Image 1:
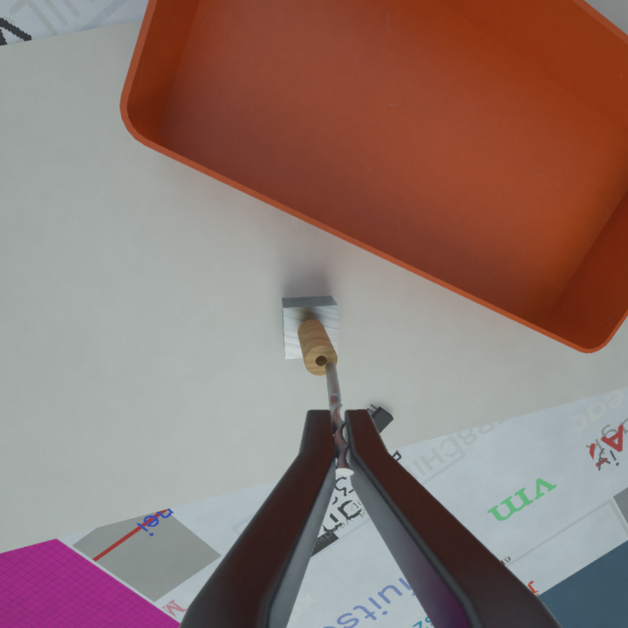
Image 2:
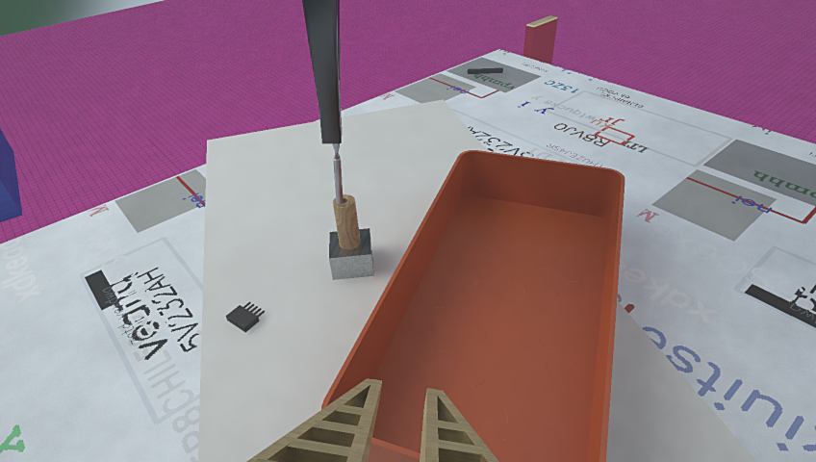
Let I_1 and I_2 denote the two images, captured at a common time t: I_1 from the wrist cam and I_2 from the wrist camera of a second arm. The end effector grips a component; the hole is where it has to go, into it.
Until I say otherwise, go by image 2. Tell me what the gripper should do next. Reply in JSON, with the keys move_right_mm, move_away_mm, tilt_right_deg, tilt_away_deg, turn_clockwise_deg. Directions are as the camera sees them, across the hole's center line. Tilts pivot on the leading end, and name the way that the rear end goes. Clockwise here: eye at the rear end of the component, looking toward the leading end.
{"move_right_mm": 2.8, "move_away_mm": 3.8, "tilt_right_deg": -4, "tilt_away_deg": -7, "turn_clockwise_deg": 0}
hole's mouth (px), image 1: (321, 360)
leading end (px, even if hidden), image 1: (330, 366)
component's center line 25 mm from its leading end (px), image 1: (333, 392)
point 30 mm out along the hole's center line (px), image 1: (333, 395)
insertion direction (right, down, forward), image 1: [-0.13, -0.30, 0.95]
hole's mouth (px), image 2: (343, 200)
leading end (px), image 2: (339, 202)
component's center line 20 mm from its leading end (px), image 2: (338, 175)
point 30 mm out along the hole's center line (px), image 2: (338, 161)
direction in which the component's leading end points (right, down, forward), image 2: [0.00, 0.85, 0.52]
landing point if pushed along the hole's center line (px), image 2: (340, 204)
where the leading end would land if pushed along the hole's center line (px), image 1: (330, 365)
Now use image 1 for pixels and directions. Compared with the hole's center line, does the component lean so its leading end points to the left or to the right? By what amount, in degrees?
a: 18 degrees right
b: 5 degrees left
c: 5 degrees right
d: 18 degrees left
c
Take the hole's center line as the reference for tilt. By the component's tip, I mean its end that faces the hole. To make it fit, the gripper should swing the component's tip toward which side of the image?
Left
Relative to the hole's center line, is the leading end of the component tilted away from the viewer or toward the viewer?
away
